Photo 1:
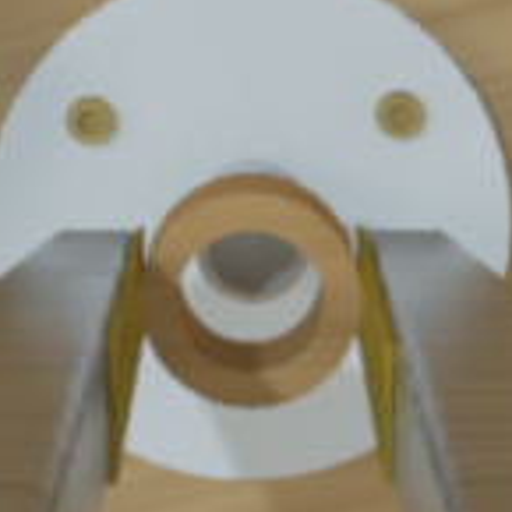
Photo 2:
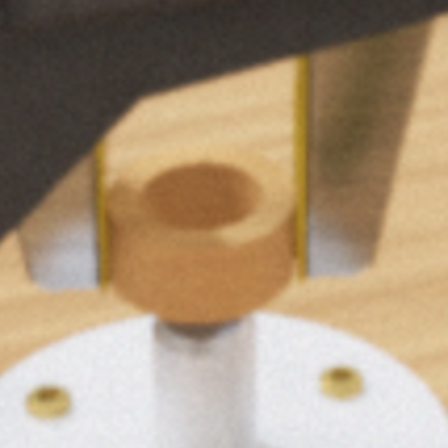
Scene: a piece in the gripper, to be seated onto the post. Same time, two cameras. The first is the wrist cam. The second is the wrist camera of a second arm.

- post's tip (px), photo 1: [252, 250]
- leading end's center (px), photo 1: [250, 274]
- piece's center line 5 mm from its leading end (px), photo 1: [250, 289]
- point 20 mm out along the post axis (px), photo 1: [252, 310]
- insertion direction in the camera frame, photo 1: [0.00, -0.14, 0.99]
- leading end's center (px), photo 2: [202, 269]
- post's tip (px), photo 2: [203, 315]
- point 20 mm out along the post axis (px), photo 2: [202, 154]
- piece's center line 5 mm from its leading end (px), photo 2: [201, 229]
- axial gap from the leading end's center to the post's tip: 6.3 mm
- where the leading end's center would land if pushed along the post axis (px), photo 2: [202, 319]
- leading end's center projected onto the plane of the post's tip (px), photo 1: [250, 257]

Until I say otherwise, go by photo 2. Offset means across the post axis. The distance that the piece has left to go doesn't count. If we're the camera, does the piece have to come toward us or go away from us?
away from us

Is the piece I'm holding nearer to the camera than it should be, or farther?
It's nearer than it should be.

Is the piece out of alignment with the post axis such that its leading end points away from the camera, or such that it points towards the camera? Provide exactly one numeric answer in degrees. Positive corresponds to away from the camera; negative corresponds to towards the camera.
0

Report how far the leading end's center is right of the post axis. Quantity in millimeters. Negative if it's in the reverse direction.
-0.1

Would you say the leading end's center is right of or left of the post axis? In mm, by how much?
0.1 mm left

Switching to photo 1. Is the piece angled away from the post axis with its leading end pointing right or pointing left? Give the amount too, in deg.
0°
